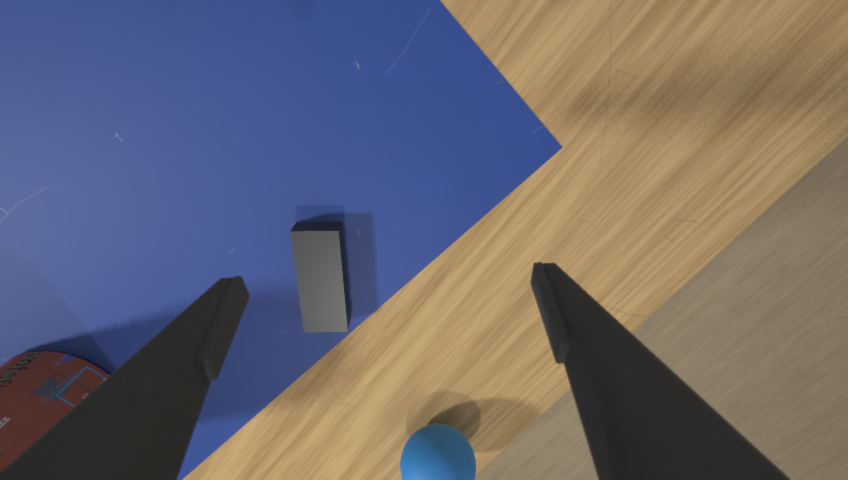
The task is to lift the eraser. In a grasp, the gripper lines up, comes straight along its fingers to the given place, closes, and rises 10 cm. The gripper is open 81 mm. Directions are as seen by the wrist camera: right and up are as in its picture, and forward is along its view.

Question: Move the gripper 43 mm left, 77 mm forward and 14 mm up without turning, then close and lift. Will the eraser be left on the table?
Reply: Yes.
